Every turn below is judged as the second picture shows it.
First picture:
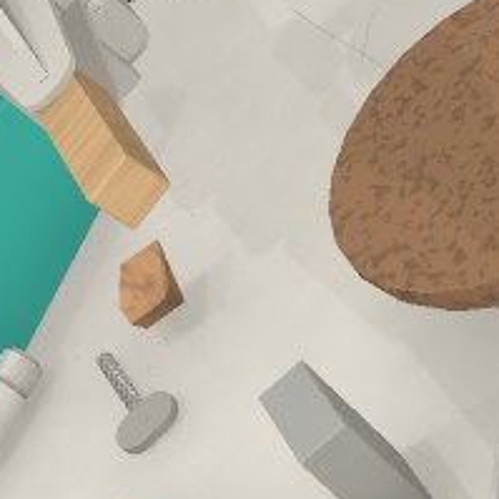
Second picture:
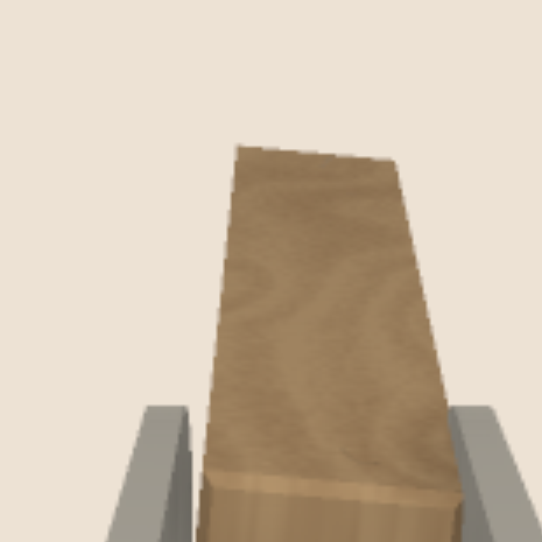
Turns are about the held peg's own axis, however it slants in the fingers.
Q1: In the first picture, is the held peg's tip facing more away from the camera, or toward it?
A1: toward

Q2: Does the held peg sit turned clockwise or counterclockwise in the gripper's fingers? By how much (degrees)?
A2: clockwise, 5.6 degrees
